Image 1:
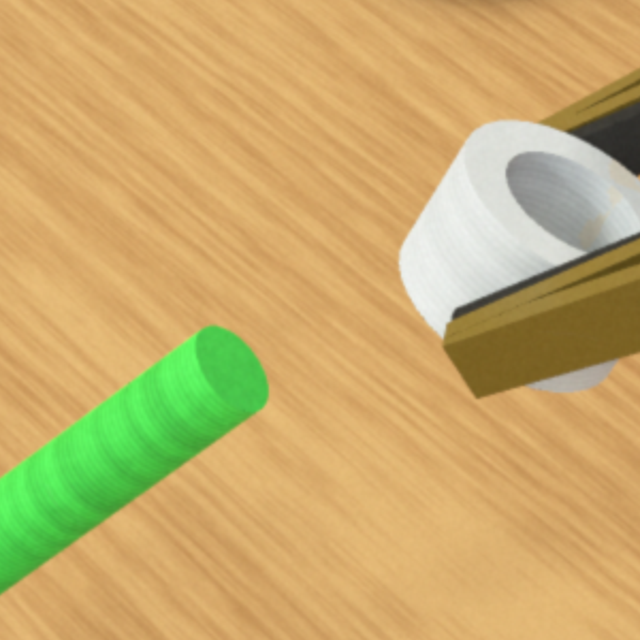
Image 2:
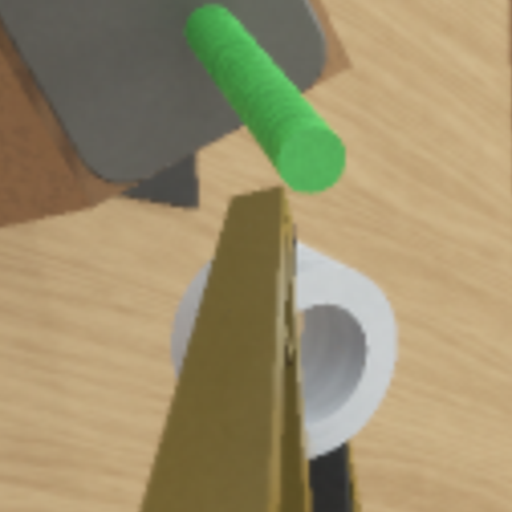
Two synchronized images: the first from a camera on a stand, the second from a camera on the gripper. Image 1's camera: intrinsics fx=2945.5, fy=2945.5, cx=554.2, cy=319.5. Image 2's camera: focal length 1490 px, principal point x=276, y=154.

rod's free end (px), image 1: x=232, y=368
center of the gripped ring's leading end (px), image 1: x=506, y=308
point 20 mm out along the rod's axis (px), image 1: x=432, y=223
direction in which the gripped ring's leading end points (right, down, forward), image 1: [-0.47, 0.71, 0.52]
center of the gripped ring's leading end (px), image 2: x=253, y=327
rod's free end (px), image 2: x=312, y=160
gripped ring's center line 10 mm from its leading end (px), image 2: x=312, y=363
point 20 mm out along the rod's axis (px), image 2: x=366, y=230
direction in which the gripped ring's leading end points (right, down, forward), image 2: [-0.53, -0.22, 0.82]
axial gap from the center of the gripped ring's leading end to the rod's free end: 14.6 mm
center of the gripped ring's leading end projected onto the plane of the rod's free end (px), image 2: x=224, y=268
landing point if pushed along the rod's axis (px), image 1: x=365, y=406

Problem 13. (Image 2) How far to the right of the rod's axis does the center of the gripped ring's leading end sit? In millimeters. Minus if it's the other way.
-9.2

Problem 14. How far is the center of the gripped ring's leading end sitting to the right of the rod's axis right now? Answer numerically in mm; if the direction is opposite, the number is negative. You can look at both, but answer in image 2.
-9.2

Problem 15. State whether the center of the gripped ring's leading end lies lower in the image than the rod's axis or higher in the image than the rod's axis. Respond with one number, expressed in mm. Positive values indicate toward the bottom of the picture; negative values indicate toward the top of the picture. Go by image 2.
+10.9

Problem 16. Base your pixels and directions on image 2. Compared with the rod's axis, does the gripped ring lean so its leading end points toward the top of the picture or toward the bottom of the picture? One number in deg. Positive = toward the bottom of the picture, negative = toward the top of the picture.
+3

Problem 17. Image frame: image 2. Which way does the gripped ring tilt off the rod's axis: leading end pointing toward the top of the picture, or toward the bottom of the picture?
down

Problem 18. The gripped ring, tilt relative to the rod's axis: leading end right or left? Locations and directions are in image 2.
left

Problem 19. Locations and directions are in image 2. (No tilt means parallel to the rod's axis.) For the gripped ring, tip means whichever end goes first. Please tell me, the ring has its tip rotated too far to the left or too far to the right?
Too far to the left.
